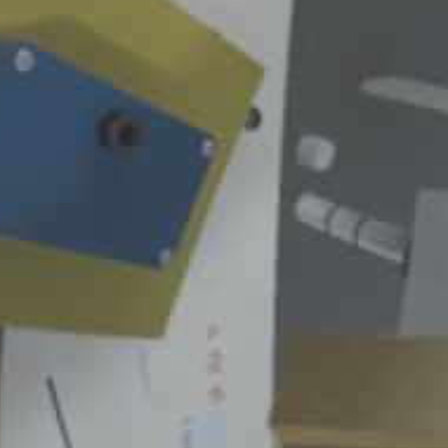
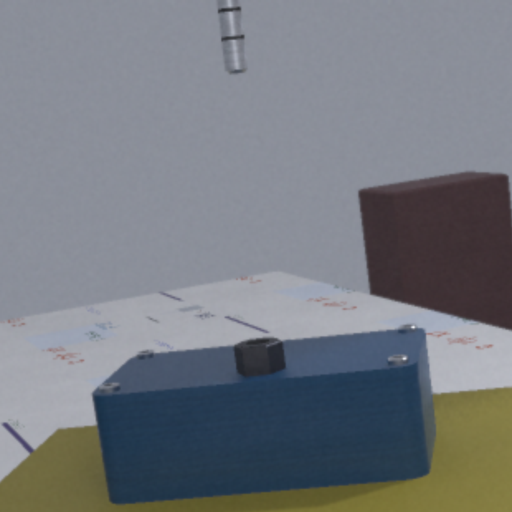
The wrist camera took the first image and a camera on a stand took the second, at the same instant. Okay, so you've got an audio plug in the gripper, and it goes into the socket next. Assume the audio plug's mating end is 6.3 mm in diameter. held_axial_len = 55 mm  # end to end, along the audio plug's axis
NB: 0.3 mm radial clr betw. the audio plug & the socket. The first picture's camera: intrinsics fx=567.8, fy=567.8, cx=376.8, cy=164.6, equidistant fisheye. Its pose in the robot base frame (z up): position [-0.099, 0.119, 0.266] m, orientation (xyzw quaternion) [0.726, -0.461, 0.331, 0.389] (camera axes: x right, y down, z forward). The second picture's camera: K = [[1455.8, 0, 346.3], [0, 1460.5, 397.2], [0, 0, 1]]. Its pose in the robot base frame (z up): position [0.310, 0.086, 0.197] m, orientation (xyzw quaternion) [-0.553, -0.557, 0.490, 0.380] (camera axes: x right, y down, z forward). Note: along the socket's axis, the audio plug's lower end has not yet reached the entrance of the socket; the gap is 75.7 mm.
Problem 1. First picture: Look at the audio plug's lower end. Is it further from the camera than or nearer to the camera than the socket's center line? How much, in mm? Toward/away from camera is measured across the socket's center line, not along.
4.4 mm nearer
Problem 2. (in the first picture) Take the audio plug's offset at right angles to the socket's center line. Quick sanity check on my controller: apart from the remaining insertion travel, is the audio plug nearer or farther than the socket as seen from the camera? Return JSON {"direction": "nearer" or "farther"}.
{"direction": "nearer"}
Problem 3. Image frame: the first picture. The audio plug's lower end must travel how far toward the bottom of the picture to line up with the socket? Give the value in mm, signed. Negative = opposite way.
+0.1
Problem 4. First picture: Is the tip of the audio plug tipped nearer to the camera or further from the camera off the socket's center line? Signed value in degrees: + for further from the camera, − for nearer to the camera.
+1
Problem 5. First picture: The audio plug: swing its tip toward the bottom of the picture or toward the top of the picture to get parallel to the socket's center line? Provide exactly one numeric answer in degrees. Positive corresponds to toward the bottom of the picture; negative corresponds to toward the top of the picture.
+1
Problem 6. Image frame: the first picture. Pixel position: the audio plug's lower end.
(302, 205)
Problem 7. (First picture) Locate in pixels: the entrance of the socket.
(127, 136)
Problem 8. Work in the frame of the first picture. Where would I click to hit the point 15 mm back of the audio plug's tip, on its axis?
(356, 228)
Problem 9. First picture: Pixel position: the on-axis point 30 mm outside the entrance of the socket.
(186, 160)
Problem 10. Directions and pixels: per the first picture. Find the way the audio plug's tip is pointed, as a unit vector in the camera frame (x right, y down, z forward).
[-0.83, -0.28, 0.49]
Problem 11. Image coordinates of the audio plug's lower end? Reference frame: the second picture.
(236, 73)
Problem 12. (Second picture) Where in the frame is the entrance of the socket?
(257, 342)
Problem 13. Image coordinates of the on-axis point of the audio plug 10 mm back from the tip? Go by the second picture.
(232, 36)
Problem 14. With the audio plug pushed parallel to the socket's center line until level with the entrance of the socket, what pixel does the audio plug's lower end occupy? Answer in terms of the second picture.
(272, 340)
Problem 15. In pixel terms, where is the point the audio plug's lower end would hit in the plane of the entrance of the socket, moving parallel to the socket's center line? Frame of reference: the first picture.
(117, 131)
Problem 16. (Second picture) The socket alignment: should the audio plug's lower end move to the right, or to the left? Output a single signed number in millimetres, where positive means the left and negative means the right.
+4.3
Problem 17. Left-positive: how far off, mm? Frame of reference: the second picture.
-4.3 mm
